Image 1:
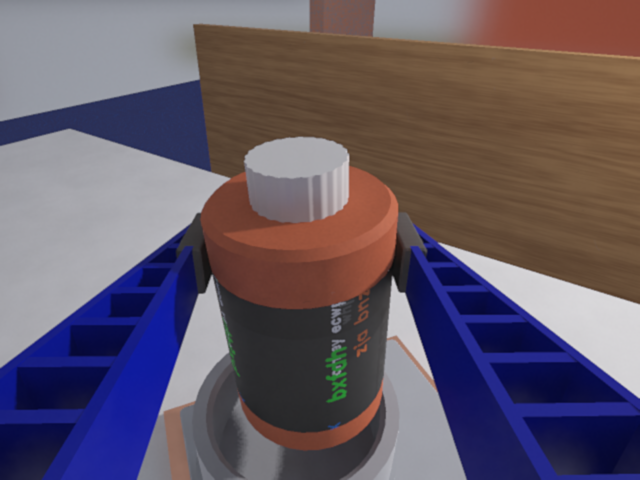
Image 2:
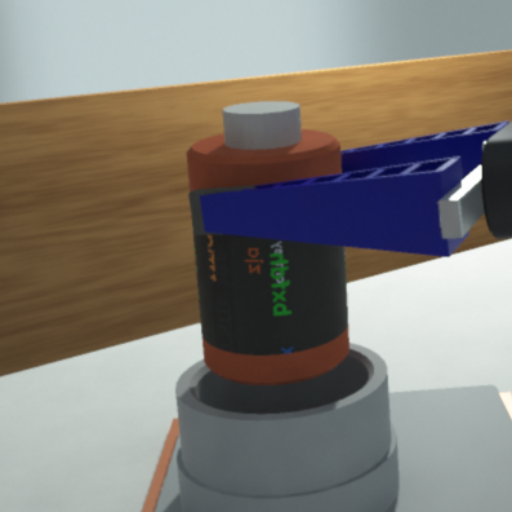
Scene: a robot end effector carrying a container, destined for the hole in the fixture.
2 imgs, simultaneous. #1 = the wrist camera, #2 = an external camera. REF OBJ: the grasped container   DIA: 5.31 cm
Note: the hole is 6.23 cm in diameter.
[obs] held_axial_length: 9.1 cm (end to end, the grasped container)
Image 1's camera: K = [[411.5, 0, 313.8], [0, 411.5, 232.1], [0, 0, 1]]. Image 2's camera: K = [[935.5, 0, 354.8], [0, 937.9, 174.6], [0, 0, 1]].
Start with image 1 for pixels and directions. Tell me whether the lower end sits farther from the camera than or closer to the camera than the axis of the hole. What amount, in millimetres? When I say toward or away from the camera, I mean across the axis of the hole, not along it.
3.8 mm farther
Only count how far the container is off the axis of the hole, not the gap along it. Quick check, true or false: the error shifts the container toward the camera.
False
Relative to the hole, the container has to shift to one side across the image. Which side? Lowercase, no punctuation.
left
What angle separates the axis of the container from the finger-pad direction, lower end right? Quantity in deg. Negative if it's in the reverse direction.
3
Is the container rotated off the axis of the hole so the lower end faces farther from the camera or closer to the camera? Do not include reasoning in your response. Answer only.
farther
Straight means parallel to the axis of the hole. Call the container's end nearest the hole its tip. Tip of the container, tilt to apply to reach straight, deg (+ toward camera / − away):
2°
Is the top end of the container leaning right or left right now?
Left
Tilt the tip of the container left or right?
Left
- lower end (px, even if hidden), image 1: (310, 383)
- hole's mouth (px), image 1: (296, 401)
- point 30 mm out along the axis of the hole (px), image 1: (295, 343)
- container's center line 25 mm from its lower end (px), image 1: (307, 337)
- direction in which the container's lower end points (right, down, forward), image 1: [0.03, 0.84, 0.55]
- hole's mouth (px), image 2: (282, 374)
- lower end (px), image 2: (277, 355)
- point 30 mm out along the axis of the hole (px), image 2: (276, 294)
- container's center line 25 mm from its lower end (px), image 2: (273, 290)
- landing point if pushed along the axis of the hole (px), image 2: (278, 368)
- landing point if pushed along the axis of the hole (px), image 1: (310, 392)
